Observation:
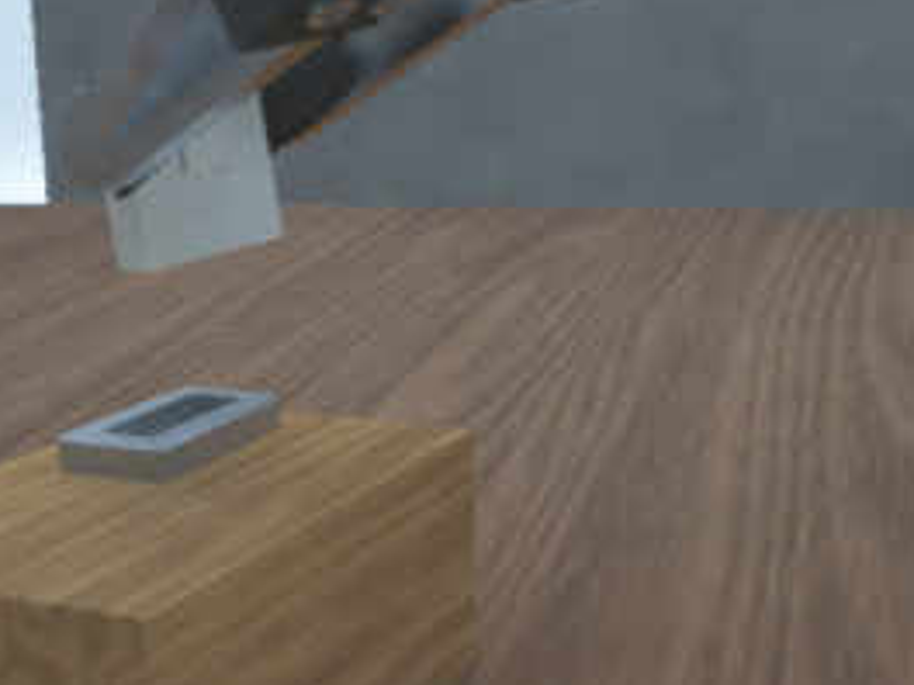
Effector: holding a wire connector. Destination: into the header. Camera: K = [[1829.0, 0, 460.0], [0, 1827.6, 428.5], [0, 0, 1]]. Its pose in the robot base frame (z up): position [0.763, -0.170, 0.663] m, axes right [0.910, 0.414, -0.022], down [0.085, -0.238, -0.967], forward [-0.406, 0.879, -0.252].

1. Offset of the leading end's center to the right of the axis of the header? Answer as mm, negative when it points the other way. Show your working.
Leading end at (202, 254), header at (173, 414)
Gap along the axis ≈ 18.4 mm
Pushed straight in, it lands at (211, 409)
Its miss has a component of 38.7 px to the right
Scale that way ≈ 8.63 px/mm
Offset = 38.7 / 8.63 = 4.5 mm
=> +4.5

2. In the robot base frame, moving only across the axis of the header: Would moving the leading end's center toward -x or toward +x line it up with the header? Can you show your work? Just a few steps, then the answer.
Move to the right ≈ -4.5 mm, along [0.84, 0.55, 0.00]
Move away from the viewer ≈ -1.1 mm, along [-0.55, 0.84, 0.00]
x: -4.5 × 0.84 + -1.1 × -0.55 = -3.2 mm
=> -x

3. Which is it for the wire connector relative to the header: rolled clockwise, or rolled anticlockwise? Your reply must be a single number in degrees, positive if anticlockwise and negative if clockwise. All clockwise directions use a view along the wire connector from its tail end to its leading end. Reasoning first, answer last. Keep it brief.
Across its leading end, its midline runs from (132, 273) to (269, 236)
Matched to the header, that would run from (157, 273) to (244, 237)
So it's rolled about 24° clockwise
=> -24

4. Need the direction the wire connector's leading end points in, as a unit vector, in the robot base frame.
[0.10, 0.07, -0.99]

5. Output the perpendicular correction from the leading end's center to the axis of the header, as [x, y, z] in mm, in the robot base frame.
[-3.1, -3.4, 0.0]

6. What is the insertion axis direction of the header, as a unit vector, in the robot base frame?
[0.00, 0.00, -1.00]

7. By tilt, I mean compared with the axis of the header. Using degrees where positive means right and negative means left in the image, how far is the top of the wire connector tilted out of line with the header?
-7°

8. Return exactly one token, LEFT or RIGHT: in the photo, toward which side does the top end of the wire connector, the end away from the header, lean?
LEFT

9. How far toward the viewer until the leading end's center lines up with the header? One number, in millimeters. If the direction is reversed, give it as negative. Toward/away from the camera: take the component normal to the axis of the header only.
+1.1

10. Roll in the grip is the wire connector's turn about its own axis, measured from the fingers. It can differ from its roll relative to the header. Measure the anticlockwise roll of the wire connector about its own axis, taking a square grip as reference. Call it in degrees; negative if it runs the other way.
-8

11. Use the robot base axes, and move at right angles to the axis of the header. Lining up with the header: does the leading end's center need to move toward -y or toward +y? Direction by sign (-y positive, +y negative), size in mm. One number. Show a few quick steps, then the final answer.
Move to the right ≈ -4.5 mm, along [0.84, 0.55, 0.00]
Move away from the viewer ≈ -1.1 mm, along [-0.55, 0.84, 0.00]
y: -4.5 × 0.55 + -1.1 × 0.84 = -3.4 mm
=> +3.4

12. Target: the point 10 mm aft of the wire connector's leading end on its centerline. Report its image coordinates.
(187, 168)

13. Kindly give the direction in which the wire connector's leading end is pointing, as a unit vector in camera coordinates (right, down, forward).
[0.14, 0.95, 0.27]

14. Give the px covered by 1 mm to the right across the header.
8.7

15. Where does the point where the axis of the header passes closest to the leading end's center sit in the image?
(163, 257)

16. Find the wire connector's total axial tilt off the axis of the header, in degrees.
7
